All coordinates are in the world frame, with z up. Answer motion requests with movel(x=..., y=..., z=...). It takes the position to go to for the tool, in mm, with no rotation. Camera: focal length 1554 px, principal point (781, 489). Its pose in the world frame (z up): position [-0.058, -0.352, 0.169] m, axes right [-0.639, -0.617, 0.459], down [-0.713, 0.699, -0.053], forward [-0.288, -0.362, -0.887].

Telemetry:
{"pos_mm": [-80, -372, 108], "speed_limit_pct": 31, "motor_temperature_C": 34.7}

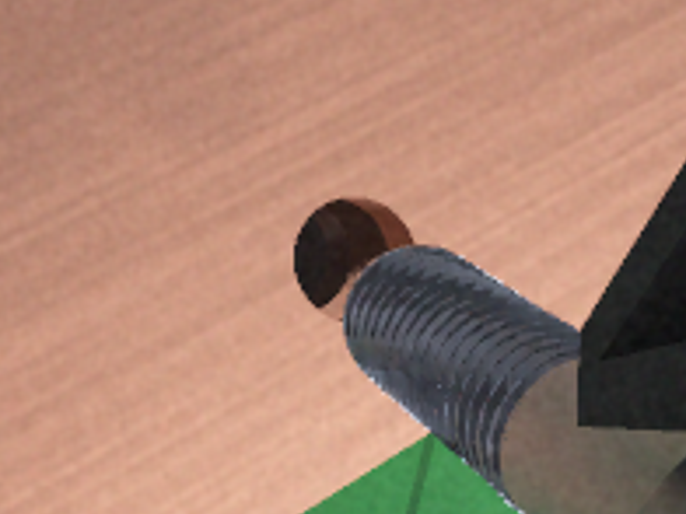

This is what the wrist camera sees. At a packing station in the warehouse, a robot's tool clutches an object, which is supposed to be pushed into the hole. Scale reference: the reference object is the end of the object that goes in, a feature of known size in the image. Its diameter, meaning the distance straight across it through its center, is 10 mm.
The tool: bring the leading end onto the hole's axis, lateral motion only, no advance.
movel(x=-83, y=-380, z=108)
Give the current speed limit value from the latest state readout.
31%
